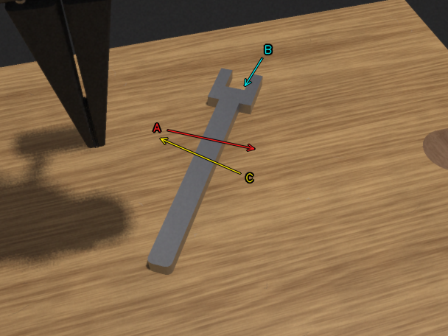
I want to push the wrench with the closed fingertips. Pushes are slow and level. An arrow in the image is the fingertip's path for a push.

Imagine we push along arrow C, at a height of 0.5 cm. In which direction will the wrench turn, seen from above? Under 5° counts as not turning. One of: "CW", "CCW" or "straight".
CW
